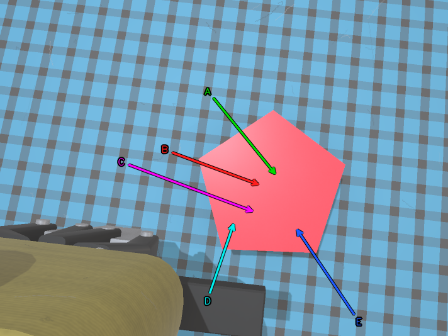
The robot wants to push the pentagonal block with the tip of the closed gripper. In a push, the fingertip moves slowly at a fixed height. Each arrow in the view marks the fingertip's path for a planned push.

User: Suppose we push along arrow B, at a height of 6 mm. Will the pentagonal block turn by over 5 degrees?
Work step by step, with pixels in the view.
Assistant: The push goes from [172, 152] to [257, 184].
In the view, it goes mostly right.
The center of mass is at [269, 186].
The push's line passes through the center of mass.
Pushing right, through the center of mass, slides it with almost no turn.
Answer: No.
